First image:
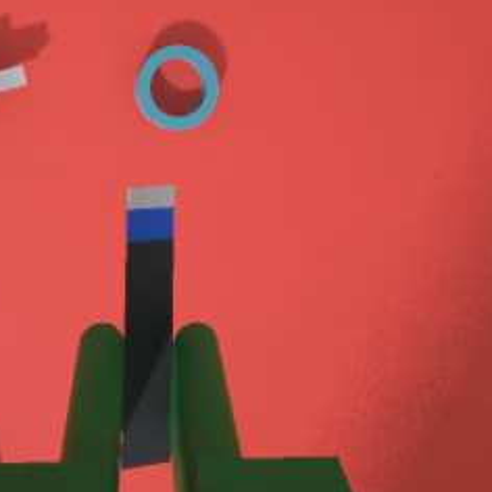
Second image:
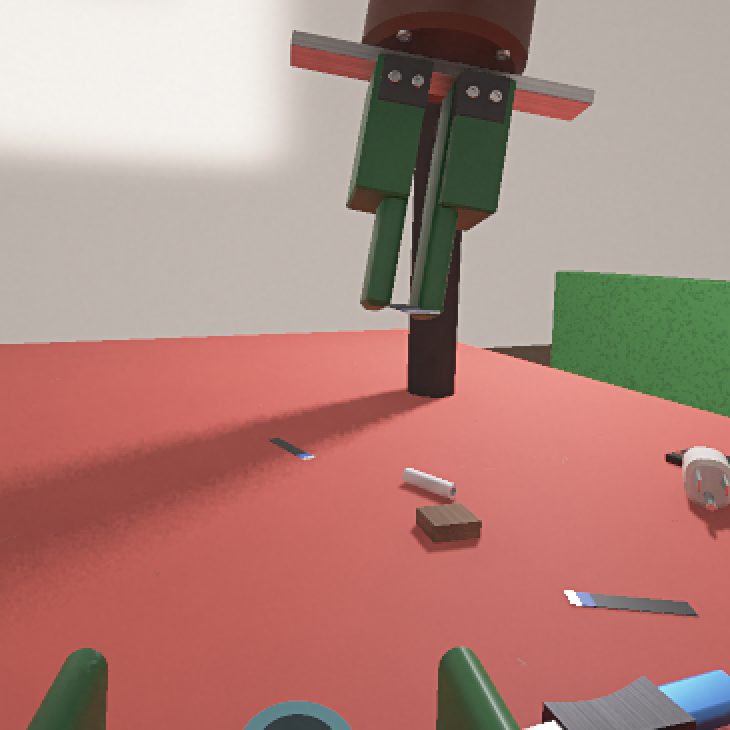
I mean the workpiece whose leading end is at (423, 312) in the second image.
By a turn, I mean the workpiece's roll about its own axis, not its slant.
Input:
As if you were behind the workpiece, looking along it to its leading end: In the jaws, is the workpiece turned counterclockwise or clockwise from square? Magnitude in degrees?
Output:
10° clockwise

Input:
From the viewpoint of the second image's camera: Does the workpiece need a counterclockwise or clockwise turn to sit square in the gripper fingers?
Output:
Clockwise
